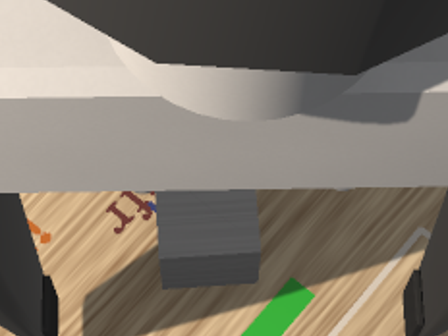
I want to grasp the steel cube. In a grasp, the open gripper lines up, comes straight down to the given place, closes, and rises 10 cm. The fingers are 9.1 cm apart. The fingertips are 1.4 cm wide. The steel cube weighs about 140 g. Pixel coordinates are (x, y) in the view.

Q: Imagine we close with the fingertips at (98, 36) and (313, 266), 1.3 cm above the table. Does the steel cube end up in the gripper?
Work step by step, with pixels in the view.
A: Way in: clear.
The fingers overlap it by 1.3 cm from their tips.
They meet a corner or a slope.
That's too steep for friction to hold.
Answer: No.
